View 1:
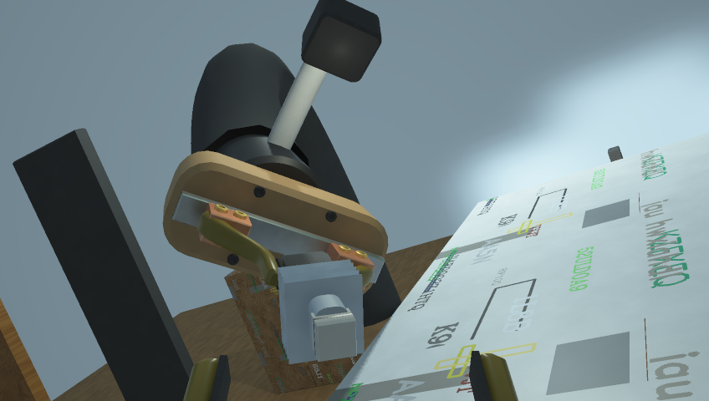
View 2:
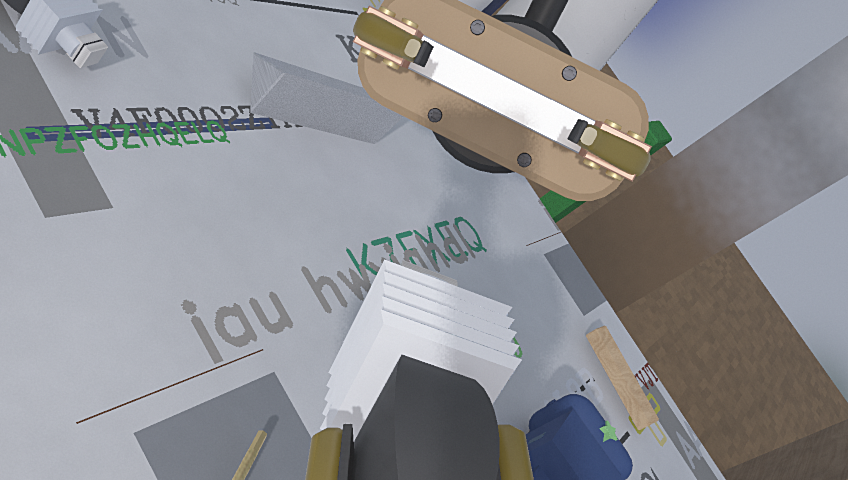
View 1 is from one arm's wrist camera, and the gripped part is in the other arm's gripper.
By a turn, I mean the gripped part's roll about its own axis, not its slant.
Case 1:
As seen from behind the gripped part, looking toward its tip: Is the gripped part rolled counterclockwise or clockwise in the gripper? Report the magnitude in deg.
24.5° clockwise
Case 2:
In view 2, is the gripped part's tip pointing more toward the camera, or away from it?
away
